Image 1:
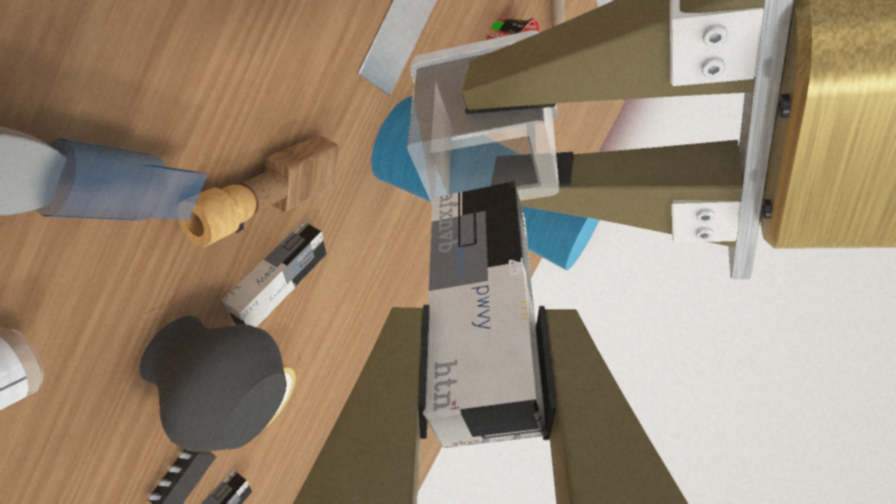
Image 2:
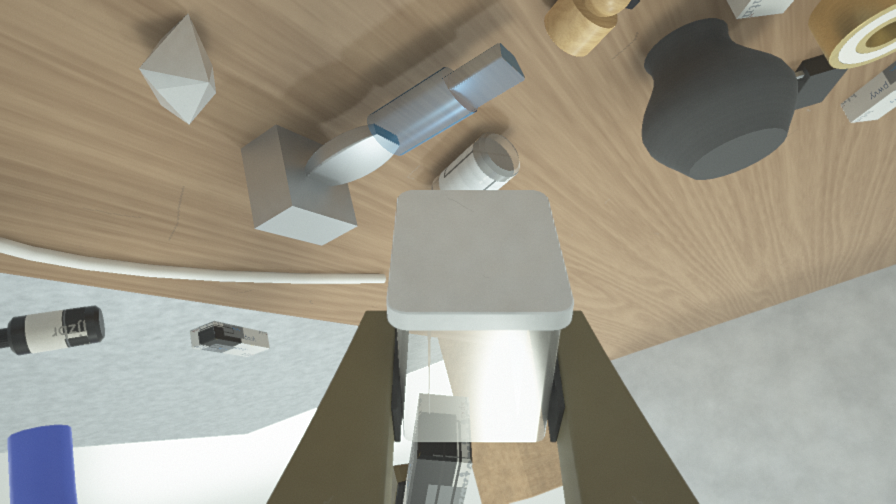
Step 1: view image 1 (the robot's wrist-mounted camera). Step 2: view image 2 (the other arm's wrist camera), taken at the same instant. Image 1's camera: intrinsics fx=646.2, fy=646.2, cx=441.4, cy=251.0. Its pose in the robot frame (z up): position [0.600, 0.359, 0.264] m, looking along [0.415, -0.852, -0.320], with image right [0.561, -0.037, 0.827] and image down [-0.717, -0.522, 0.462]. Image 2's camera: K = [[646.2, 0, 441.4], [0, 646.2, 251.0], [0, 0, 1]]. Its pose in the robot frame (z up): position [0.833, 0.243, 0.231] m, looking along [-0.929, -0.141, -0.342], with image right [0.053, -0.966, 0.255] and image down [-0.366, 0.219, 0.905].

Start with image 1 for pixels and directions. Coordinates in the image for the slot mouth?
[485, 170]
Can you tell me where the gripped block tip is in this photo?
[479, 206]
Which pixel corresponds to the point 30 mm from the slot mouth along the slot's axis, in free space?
[485, 261]
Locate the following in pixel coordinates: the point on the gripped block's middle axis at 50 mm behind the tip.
[485, 382]
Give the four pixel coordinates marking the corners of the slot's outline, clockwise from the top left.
[430, 155], [526, 138], [538, 185], [448, 199]
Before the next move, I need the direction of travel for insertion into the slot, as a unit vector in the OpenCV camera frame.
[0.04, -0.80, 0.60]
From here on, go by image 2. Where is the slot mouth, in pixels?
[471, 373]
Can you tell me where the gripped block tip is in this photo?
[444, 424]
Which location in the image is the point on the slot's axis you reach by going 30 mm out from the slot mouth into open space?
[467, 458]
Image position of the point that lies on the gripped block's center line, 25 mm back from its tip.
[432, 492]
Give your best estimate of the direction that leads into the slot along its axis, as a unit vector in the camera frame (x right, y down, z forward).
[0.00, -0.81, -0.59]
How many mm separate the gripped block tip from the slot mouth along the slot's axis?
17.3 mm
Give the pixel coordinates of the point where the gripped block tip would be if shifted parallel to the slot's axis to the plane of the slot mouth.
[445, 372]
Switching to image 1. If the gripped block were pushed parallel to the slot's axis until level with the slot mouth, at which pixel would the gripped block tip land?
[479, 155]
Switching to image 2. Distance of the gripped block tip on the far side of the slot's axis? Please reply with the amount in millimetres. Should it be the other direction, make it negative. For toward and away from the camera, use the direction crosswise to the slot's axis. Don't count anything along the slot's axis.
0.0
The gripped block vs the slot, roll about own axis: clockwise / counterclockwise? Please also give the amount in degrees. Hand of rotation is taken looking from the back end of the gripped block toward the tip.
0°
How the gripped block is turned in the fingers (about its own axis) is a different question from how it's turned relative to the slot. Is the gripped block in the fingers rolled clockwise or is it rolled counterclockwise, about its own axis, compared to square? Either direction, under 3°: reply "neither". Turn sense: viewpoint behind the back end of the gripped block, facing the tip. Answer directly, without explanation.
Counterclockwise
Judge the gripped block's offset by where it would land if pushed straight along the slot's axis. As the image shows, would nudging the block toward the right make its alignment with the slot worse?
No
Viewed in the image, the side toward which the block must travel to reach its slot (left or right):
Right
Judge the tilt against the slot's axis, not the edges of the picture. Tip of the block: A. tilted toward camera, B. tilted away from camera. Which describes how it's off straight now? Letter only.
B
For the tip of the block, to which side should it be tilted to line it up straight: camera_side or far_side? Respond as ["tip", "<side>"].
["tip", "camera_side"]
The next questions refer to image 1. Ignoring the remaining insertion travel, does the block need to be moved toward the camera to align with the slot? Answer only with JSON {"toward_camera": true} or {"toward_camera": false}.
{"toward_camera": false}
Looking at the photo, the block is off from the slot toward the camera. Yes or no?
Yes
